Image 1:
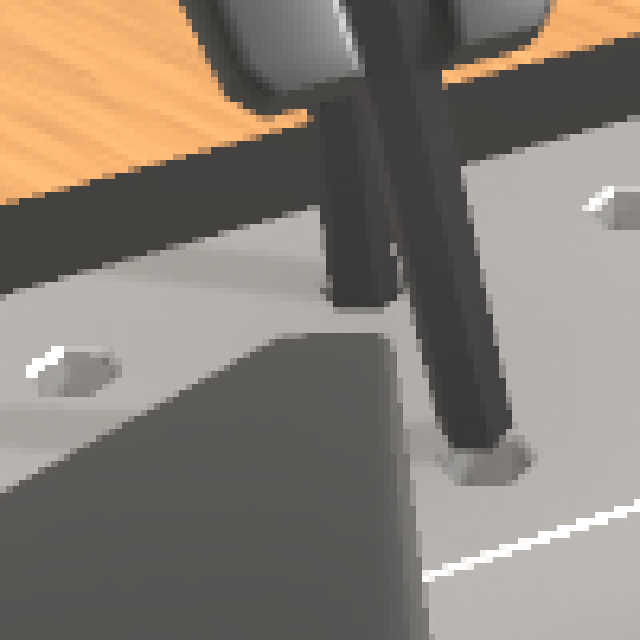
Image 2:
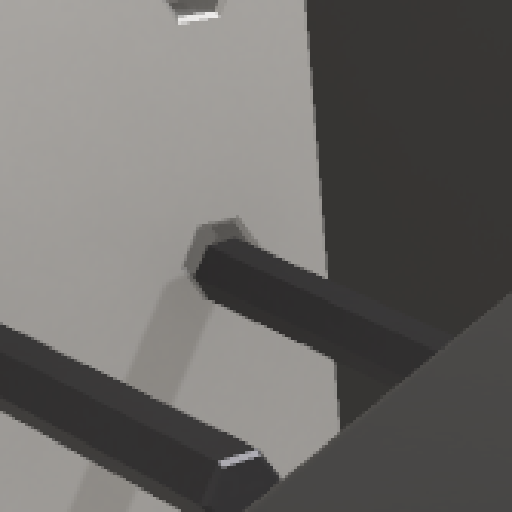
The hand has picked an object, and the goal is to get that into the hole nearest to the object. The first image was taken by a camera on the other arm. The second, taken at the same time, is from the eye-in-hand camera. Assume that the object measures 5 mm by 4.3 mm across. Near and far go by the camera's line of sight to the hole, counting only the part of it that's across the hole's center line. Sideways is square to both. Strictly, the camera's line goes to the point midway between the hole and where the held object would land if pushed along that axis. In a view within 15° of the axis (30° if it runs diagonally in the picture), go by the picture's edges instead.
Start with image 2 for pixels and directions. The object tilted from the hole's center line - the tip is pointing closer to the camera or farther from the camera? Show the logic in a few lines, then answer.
If it were straight, the object would be seen about 32° from end-on
It's seen about 44° from end-on
Its back end leans 44 - 32 = 12° farther from the camera, so its tip points closer to the camera
=> Closer
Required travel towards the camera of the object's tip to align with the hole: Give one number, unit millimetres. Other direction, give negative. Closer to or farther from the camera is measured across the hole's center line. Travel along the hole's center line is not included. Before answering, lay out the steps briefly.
Image 2: tip at x=219, y=267, hole at x=222, y=258
Image 1: tip at x=476, y=428, hole at x=486, y=458
Let g be the gap along the axis, d the offset away from image 2's camera, and s the offset downward in image 2
s ≈ 0.7 mm
In image 2 it looks 0.1 mm out along the axis: 0.53 g + 0.85 d = 0.1
In image 1 it looks 2.0 mm out along the axis: 0.78 g - 0.61 d + 0.12 s = 2.0
Solving: g = 1.7 mm, d = -1.0 mm
=> -1.0
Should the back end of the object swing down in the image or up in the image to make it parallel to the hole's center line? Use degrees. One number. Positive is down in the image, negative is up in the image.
-3
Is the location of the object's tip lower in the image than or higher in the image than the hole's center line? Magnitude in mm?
Lower, 0.7 mm
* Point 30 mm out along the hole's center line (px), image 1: x=453, y=62
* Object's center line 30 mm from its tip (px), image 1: x=401, y=90
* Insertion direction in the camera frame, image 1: [0.02, 0.80, 0.61]
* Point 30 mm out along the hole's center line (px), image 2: x=455, y=346
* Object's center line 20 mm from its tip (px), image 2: x=404, y=353
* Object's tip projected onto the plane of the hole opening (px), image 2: x=207, y=262
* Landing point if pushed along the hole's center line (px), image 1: x=478, y=448
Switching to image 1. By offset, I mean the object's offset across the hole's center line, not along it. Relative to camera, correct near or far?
Near
